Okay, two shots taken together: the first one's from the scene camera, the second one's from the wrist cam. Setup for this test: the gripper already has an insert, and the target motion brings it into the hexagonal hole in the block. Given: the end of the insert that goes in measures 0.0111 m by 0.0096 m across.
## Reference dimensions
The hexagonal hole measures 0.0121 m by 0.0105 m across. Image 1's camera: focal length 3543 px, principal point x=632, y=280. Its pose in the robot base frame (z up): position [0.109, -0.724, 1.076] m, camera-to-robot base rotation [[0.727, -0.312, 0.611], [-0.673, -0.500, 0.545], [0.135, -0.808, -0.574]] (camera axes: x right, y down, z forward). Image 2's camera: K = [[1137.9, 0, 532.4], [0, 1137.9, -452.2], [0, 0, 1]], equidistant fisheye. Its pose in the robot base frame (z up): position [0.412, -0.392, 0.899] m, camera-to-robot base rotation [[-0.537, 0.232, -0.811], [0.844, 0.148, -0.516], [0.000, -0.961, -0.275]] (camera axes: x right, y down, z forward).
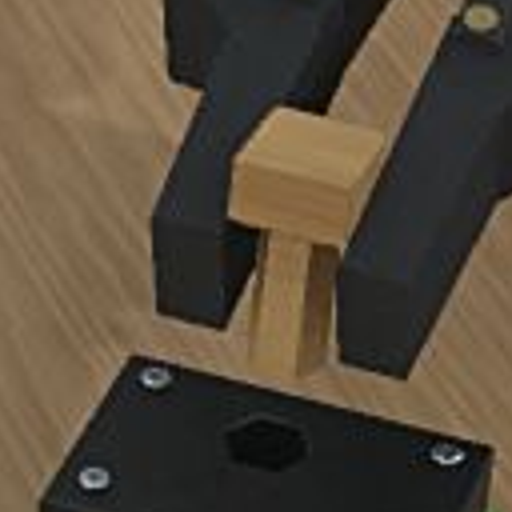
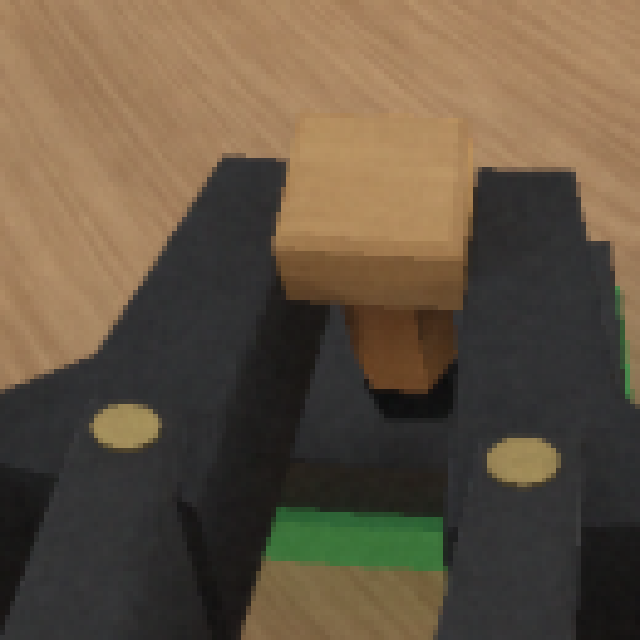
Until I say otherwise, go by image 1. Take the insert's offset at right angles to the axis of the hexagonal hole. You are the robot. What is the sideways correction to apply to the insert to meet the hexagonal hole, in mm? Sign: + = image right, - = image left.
-1.2 mm
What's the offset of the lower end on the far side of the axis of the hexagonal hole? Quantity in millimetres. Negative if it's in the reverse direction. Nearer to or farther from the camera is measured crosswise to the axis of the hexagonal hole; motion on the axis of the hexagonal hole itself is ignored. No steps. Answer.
+3.2
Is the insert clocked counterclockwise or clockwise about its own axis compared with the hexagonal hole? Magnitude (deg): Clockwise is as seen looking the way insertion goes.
Clockwise, 1.1 degrees
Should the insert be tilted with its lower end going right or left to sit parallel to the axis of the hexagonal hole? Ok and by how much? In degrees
Right, 1.4 degrees
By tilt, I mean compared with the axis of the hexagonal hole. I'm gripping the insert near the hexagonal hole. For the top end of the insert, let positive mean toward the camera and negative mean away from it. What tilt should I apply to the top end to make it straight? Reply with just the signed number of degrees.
5.4
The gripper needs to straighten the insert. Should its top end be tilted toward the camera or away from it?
toward
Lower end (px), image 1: x=284, y=359
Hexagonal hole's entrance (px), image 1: x=267, y=443
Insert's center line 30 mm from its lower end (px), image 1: x=310, y=161
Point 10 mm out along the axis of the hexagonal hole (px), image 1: x=272, y=384
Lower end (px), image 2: x=404, y=352
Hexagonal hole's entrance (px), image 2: x=416, y=382
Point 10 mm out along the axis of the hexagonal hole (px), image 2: x=410, y=337
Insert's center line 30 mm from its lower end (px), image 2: x=377, y=195
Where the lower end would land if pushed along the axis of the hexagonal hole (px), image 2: x=412, y=406
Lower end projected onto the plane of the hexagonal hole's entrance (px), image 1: x=277, y=429
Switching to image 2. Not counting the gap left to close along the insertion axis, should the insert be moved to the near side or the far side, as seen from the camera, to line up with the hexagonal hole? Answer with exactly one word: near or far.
far
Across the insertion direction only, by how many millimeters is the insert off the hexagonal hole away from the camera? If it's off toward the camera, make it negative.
-3.3 mm
